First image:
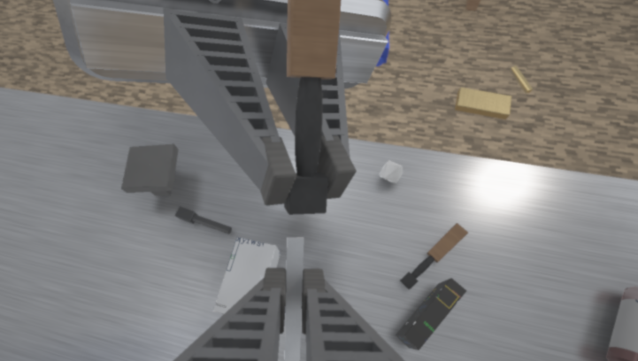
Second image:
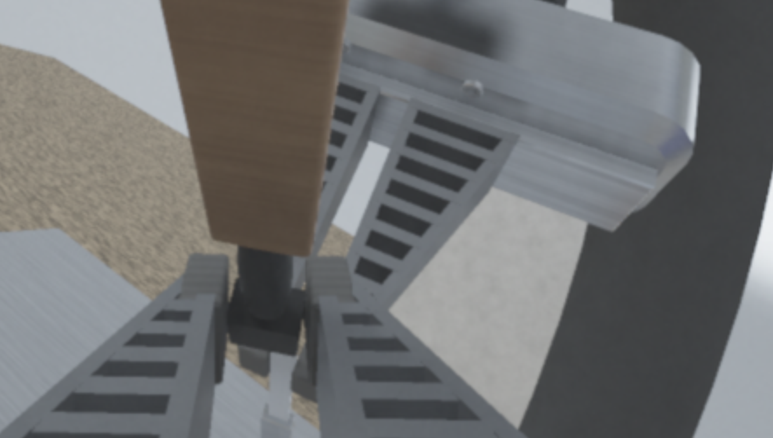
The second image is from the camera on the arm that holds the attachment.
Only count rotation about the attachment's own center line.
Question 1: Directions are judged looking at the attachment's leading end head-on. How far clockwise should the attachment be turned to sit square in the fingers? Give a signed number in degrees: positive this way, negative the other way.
11
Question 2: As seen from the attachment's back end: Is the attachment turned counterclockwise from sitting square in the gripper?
no
